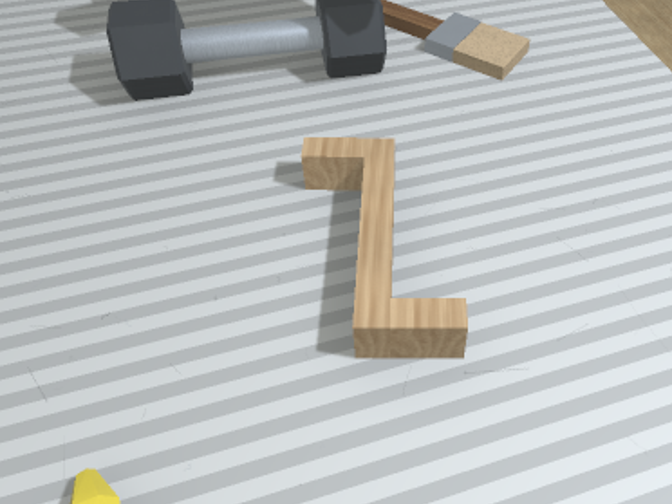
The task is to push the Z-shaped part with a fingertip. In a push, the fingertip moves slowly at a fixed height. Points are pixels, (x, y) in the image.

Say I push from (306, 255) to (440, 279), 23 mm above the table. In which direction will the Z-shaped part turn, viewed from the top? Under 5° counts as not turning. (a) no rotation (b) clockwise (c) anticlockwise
c
